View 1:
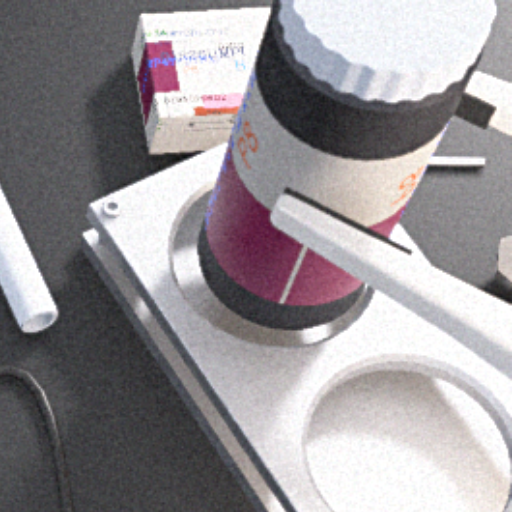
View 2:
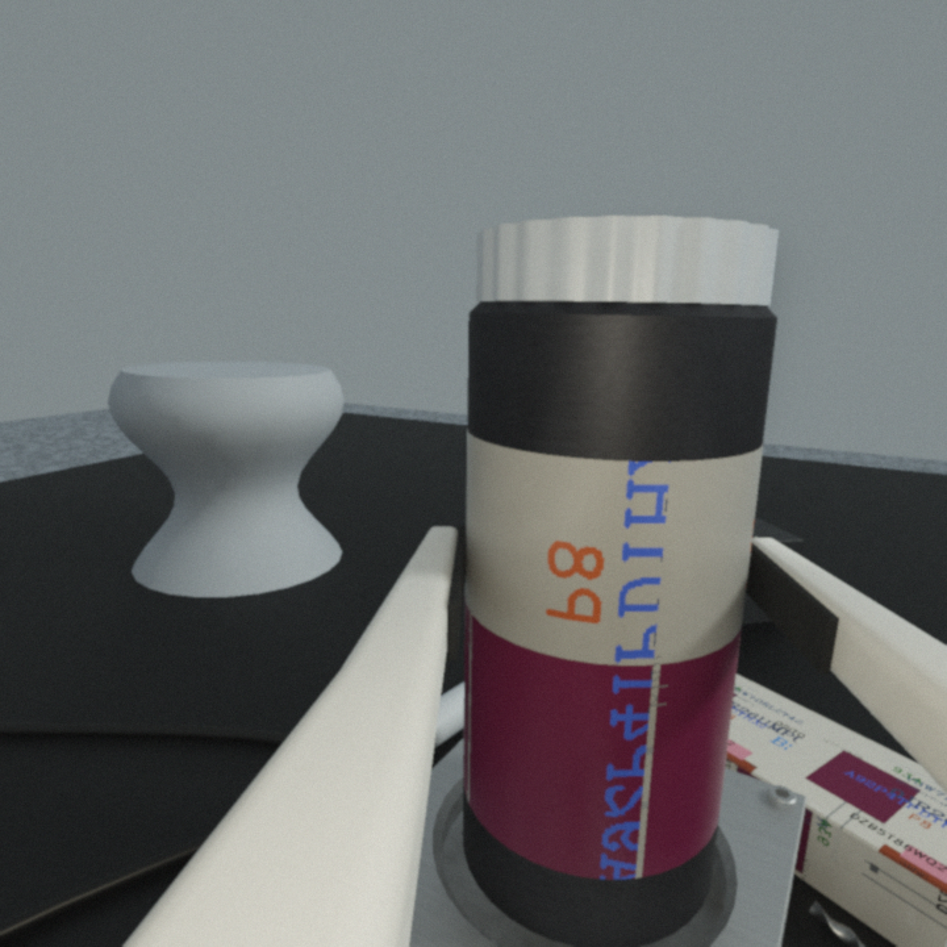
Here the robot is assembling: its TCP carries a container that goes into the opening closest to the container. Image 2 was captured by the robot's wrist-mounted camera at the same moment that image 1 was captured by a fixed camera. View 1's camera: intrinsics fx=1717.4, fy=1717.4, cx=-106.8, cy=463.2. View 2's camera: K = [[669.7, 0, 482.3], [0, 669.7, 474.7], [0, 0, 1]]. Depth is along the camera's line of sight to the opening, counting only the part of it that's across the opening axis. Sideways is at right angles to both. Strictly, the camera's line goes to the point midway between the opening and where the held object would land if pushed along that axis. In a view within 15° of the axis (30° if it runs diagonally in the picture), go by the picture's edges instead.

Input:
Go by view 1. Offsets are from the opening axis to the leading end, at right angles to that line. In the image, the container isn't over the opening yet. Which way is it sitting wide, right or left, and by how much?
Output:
Right, 2.8 mm
